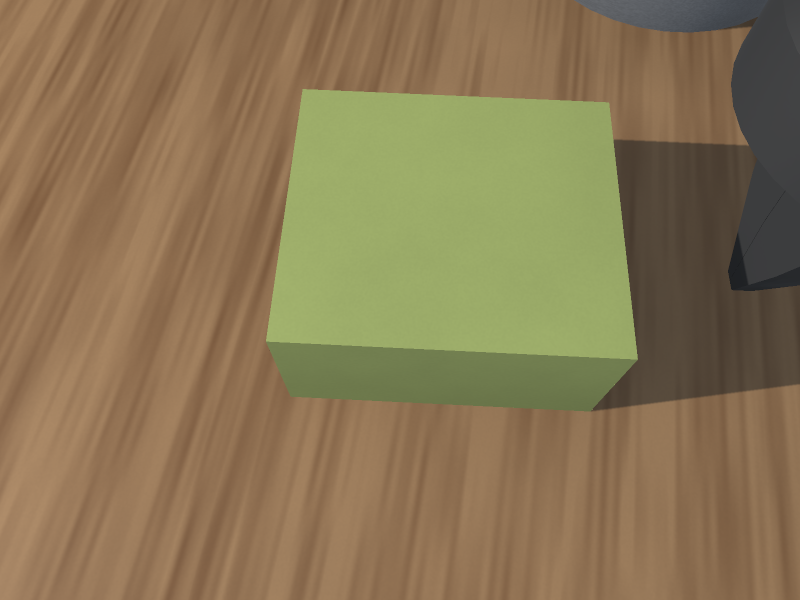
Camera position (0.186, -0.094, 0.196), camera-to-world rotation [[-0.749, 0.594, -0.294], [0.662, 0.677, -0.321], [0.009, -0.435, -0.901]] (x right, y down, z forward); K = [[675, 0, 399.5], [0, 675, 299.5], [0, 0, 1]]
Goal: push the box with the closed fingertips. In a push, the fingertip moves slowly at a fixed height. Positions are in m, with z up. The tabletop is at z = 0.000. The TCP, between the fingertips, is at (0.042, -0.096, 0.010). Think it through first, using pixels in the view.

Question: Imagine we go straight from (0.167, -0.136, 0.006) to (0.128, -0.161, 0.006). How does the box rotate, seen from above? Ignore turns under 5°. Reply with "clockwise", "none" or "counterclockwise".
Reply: Center of mass: (447, 251)
Path: (346, 453) to (393, 309)
Looking along the push, its line passes 0.012 m left of the center of mass.
Pushing on the left turns it clockwise.
Answer: clockwise
